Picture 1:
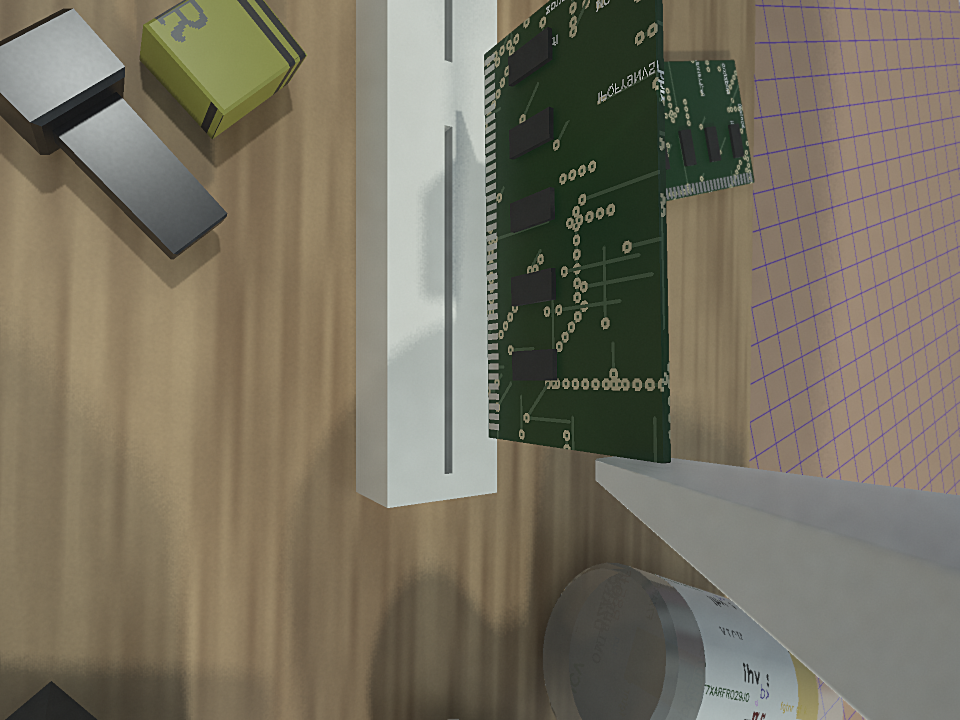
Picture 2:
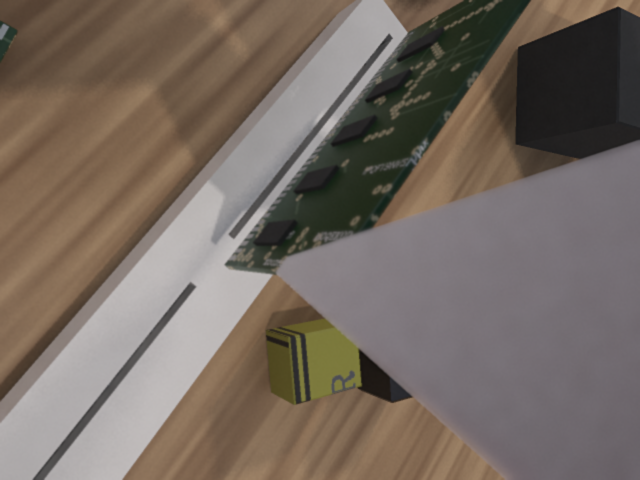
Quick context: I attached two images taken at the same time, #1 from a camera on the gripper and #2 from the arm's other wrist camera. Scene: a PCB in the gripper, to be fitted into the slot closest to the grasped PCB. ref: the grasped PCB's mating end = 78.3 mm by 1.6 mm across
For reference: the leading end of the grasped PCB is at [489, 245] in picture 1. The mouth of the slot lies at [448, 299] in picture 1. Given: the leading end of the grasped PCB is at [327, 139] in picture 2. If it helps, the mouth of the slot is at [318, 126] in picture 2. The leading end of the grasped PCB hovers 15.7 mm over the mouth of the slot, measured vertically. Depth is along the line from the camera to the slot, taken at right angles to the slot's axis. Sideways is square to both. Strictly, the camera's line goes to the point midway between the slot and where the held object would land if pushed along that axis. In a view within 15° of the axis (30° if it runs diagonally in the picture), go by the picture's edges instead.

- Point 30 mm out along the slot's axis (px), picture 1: [527, 285]
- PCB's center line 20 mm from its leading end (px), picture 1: [551, 224]
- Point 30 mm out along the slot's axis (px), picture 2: [387, 98]
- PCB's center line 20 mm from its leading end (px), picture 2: [376, 121]
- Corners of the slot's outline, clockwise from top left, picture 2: [386, 36], [390, 41], [237, 235], [231, 230]
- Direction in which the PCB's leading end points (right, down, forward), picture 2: [-0.49, 0.01, 0.87]
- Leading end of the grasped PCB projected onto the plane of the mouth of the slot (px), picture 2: [296, 150]
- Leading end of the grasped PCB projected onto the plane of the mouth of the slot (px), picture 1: [451, 256]
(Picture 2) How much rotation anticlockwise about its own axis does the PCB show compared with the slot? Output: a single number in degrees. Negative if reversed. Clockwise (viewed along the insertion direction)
0
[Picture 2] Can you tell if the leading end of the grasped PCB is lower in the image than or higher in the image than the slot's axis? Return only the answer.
Lower
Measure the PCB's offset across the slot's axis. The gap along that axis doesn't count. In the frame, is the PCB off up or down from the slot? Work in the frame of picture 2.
down
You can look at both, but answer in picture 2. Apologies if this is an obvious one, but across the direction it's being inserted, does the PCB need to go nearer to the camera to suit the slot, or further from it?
further
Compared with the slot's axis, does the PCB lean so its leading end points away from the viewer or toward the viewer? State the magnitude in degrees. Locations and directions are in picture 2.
2° away
